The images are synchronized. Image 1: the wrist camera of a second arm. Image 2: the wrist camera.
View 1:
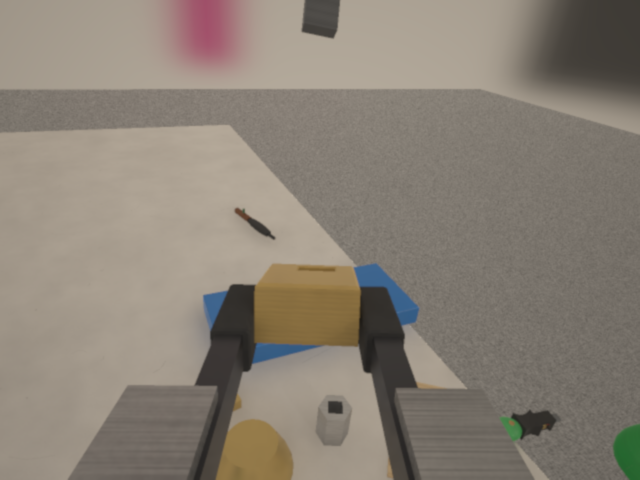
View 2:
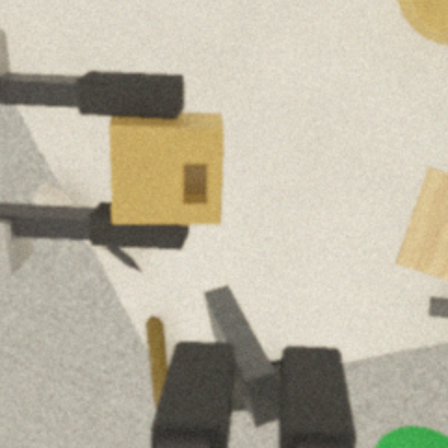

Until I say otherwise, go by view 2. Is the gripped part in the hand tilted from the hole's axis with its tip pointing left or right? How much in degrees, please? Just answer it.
left, 12°
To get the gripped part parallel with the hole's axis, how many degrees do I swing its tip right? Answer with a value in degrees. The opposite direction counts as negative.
12
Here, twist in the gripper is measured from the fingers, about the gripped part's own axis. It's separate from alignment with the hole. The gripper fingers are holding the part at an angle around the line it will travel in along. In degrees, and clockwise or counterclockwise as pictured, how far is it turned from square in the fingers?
11 degrees, counterclockwise
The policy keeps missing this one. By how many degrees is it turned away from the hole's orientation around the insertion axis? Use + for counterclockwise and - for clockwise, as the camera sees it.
13°
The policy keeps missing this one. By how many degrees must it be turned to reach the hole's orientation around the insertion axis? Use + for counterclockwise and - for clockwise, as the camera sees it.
-13°
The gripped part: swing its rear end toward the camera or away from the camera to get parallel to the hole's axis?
toward
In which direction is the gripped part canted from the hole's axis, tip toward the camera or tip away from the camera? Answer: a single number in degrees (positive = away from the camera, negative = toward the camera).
-5
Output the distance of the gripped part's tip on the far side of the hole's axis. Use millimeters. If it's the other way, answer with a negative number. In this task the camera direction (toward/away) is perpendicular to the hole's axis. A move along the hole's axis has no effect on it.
-1.2
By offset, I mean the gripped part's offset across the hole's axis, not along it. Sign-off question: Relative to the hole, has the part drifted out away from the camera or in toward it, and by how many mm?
In toward the camera, 1.2 mm
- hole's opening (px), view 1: [316, 268]
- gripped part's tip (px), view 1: [319, 31]
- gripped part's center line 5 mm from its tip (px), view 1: [320, 14]
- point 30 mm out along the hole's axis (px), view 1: [319, 170]
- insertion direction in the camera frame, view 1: [-0.03, 0.99, 0.13]
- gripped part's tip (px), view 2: [220, 309]
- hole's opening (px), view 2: [195, 184]
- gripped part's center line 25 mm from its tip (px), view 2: [261, 392]
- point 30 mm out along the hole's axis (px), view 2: [199, 229]
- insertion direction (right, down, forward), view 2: [-0.15, -0.43, 0.89]
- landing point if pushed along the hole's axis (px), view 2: [205, 179]
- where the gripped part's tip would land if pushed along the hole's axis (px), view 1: [312, 266]
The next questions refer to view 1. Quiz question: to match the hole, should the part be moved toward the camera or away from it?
Toward it
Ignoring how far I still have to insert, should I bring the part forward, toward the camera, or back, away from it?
I should bring it forward.
